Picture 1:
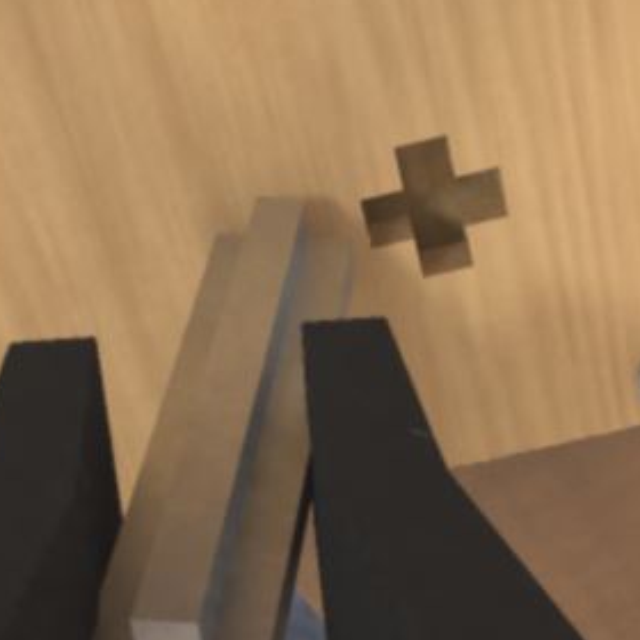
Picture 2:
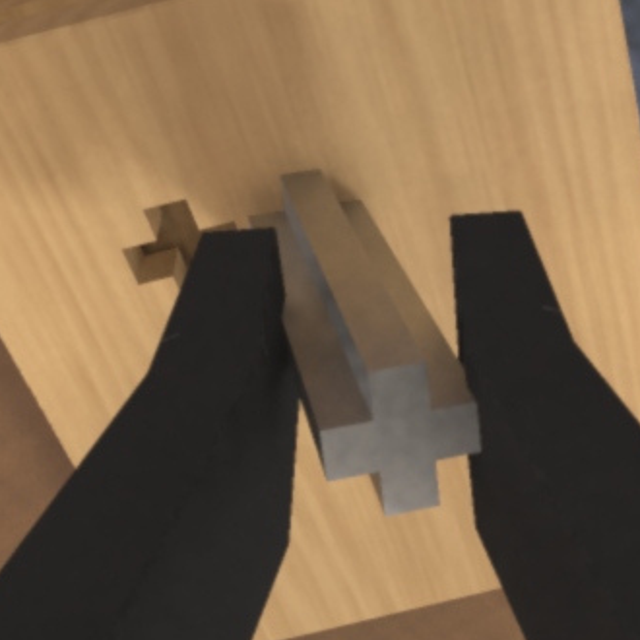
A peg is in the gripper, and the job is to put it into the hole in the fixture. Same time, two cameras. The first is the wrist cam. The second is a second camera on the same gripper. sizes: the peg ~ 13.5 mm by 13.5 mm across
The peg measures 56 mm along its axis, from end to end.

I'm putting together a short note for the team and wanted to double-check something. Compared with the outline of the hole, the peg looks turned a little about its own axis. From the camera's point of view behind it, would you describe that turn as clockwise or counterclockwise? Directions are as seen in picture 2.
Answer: Clockwise
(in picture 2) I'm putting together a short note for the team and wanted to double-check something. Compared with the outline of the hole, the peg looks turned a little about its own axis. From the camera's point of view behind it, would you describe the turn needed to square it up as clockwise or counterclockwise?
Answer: Counterclockwise
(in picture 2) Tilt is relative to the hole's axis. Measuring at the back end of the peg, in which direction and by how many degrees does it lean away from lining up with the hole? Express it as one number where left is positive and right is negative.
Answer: -7°
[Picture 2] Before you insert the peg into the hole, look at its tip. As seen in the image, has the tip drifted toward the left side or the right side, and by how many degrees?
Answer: The left side, 7 degrees
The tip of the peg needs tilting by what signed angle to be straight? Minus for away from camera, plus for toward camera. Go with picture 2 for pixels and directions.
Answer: +13°
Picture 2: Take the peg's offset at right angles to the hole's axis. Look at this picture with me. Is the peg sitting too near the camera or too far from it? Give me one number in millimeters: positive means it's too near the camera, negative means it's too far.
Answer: +7 mm
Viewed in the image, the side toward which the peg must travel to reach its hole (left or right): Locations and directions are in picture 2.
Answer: Left
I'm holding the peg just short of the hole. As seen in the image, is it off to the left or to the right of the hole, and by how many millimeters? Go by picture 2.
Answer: To the right, 14 mm
